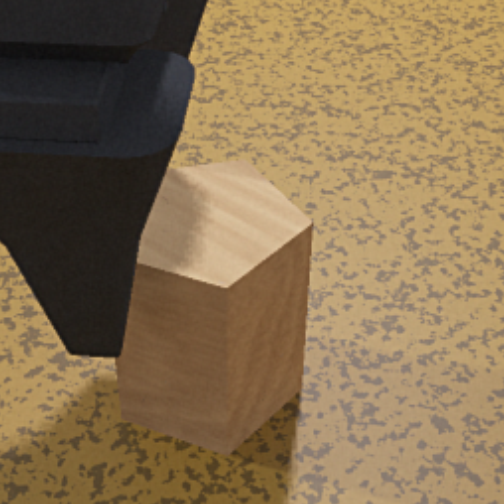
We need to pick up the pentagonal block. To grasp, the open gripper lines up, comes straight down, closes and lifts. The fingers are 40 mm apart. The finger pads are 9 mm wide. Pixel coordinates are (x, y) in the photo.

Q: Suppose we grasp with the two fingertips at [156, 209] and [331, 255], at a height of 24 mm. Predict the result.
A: A finger catches its edge, and pushes it aside.
